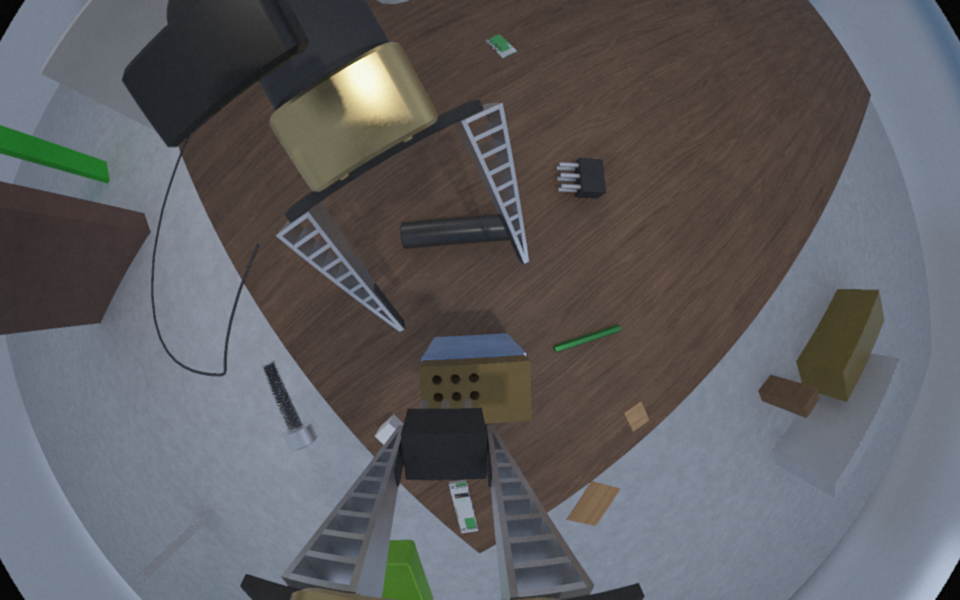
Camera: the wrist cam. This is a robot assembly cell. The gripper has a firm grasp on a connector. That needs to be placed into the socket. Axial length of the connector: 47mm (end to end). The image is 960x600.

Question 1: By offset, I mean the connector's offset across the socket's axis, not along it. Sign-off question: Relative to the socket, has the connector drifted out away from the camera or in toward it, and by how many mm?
Out away from the camera, 6 mm
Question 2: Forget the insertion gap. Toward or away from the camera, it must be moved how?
Toward the camera
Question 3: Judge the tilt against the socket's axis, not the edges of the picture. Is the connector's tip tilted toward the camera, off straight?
Yes.
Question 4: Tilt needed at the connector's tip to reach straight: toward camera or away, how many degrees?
Away, 5°
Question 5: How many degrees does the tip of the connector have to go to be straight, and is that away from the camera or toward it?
5°, away from the camera
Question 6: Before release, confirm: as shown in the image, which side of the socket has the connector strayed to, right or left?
Left
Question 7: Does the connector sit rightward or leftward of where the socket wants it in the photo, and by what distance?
Leftward, 4 mm
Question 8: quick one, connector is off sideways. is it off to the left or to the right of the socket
to the left
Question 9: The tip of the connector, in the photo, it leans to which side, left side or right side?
left
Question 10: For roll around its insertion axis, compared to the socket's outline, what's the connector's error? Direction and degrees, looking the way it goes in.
Clockwise 2°
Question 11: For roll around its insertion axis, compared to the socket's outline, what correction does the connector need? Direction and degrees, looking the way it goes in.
Counterclockwise 2°
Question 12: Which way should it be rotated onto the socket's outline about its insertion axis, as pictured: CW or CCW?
CCW
